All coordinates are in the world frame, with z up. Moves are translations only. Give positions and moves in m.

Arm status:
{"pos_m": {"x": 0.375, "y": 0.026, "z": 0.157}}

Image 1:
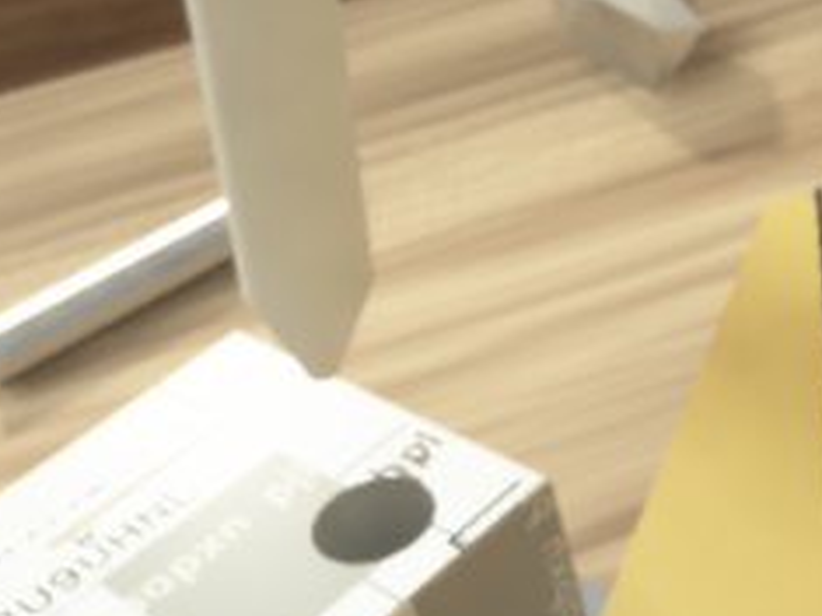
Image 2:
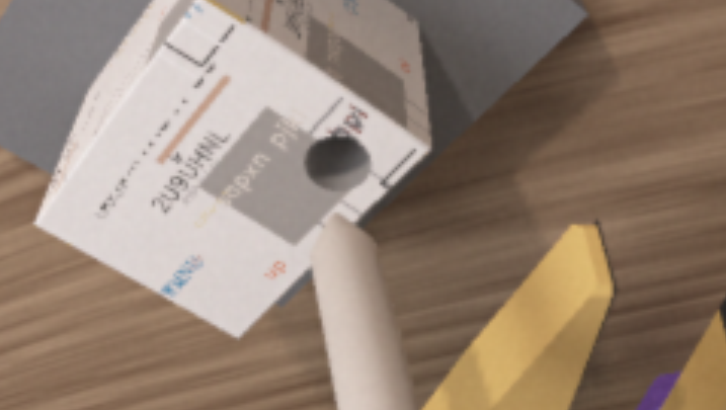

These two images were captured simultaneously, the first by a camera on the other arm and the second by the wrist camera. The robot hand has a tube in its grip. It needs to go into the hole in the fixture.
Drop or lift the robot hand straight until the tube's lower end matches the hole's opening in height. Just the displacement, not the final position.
{"x": 0.000, "y": 0.000, "z": -0.019}
